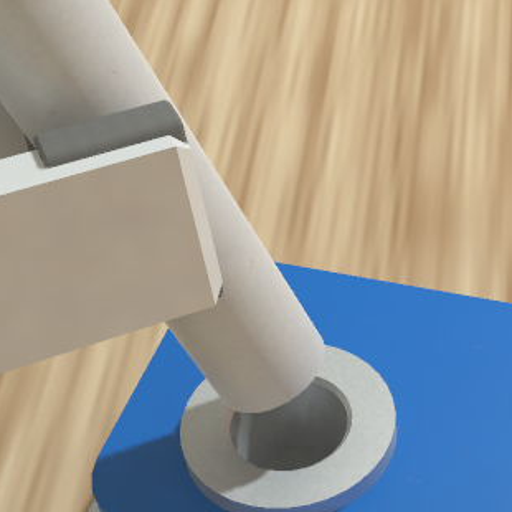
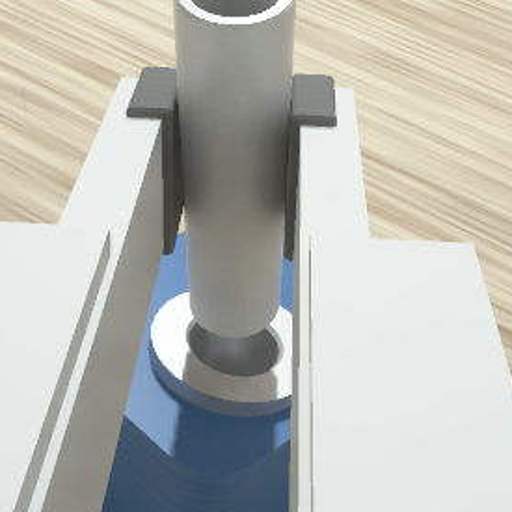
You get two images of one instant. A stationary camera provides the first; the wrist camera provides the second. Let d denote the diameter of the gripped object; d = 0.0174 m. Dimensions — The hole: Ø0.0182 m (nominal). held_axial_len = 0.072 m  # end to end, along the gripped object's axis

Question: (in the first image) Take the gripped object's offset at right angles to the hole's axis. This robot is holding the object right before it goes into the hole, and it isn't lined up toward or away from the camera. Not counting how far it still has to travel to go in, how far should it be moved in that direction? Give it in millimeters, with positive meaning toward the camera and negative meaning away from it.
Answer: +2.0 mm
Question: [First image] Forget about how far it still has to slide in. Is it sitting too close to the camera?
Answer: No
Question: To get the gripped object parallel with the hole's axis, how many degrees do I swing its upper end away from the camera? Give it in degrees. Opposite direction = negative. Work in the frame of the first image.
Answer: -7.0
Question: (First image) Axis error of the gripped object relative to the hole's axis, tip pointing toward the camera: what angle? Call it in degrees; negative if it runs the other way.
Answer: 7.0
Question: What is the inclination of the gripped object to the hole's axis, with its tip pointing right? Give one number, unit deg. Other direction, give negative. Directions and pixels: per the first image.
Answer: 18.2
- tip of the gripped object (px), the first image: (271,368)
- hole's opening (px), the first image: (288,421)
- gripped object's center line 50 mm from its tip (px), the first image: (90,104)
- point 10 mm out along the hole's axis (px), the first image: (280,378)
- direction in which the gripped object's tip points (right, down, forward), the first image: [0.34, 0.64, 0.69]
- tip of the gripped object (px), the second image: (234,299)
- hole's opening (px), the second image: (235,341)
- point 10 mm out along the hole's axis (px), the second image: (245,301)
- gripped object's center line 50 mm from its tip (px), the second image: (234,105)
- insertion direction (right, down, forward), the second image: [-0.23, 0.86, 0.45]
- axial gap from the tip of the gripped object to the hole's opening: 10.3 mm
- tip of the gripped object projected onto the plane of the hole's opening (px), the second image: (224,340)
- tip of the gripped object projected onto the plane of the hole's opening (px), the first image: (280,412)
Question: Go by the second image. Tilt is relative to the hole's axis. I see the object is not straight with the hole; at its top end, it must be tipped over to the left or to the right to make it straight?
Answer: It must be tipped to the right.
